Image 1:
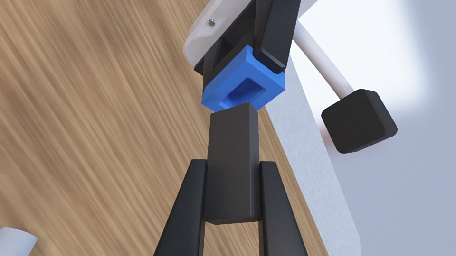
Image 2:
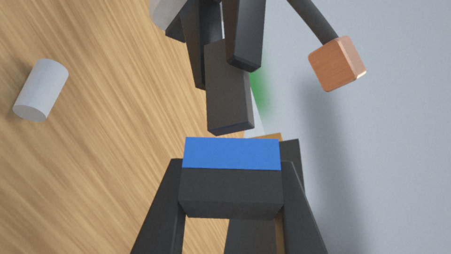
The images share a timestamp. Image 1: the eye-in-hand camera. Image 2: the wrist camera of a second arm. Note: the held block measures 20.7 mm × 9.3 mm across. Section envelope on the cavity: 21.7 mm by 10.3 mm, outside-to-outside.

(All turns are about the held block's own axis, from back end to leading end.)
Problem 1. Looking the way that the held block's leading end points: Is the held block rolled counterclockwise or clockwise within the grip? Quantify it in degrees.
29° counterclockwise
